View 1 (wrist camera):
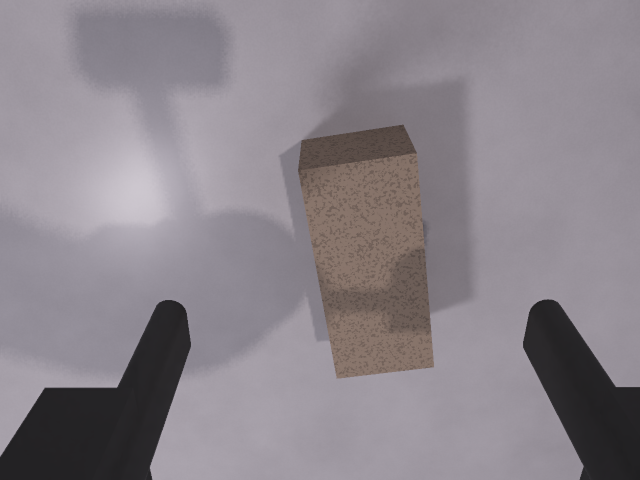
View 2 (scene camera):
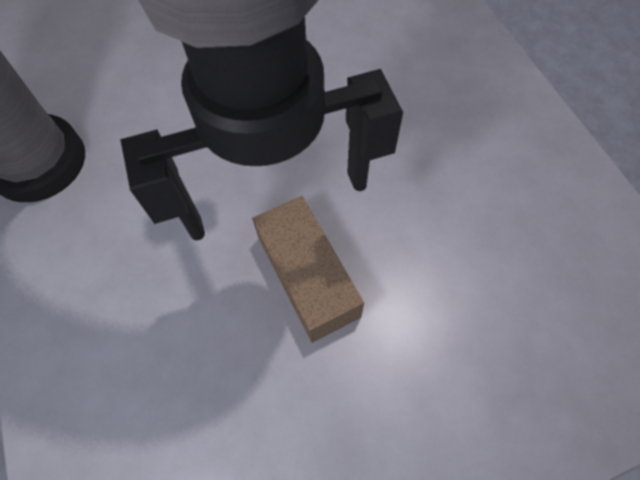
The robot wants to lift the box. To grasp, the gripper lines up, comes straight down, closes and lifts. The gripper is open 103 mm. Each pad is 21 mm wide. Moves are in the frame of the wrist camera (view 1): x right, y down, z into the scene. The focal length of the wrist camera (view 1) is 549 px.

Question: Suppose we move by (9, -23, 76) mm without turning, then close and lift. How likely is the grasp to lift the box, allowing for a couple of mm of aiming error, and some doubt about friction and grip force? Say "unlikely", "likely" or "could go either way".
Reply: could go either way

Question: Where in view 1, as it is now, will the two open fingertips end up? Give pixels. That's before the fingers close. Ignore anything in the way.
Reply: (249, 249) and (481, 248)

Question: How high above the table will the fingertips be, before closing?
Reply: 22 mm

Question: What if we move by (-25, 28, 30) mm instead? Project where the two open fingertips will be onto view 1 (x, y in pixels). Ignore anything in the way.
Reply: (138, 393) and (423, 393)

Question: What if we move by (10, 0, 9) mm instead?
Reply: (225, 323) and (545, 323)

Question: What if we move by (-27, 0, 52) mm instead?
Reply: (151, 307) and (408, 307)
